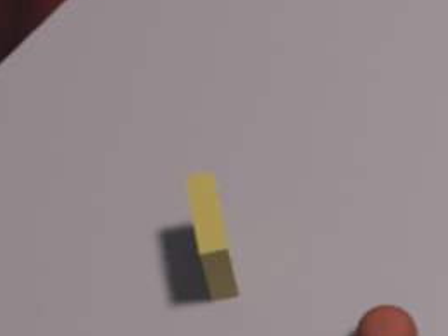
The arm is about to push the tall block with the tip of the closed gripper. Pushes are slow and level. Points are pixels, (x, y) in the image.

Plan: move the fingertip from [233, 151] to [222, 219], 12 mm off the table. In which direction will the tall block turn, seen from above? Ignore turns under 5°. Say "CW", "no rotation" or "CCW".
no rotation

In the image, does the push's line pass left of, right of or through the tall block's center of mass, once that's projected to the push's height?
Through it

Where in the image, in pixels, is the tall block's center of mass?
[212, 237]

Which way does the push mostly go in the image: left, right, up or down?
down
